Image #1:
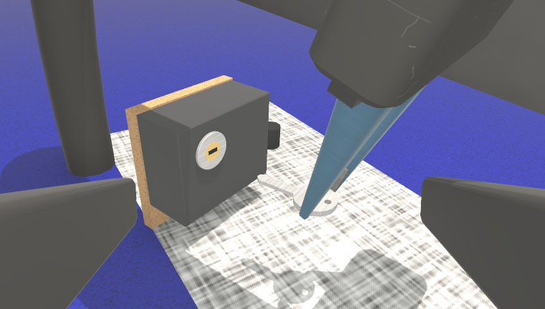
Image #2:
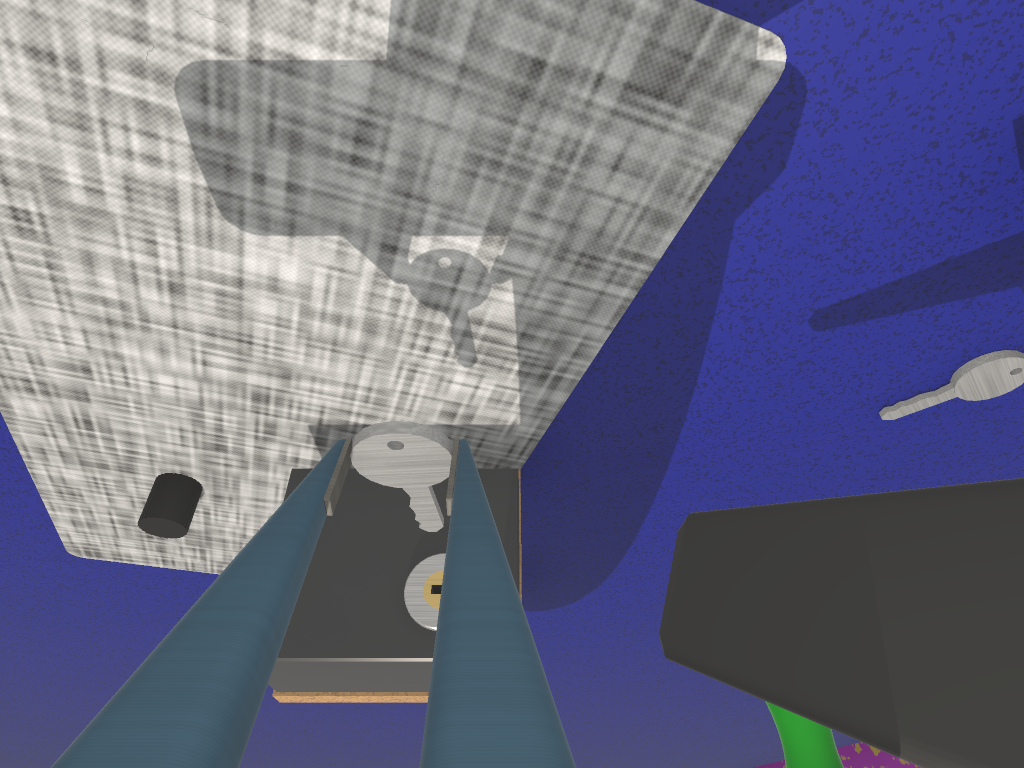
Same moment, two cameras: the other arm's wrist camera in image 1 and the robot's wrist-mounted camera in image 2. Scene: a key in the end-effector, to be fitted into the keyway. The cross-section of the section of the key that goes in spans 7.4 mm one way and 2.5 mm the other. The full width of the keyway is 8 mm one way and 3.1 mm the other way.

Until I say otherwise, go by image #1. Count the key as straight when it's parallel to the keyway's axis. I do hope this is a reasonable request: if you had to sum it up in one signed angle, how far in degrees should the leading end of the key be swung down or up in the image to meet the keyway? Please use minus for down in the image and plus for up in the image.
+3°
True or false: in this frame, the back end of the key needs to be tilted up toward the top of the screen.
False
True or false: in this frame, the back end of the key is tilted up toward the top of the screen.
True
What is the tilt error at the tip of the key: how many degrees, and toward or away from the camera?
4° toward the camera
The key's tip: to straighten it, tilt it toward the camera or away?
Away, by 4°.
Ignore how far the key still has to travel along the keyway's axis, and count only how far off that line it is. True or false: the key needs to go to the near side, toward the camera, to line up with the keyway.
True
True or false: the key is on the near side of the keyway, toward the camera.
False
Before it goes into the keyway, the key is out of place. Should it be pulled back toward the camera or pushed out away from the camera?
Pulled back
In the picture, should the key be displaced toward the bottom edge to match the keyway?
No
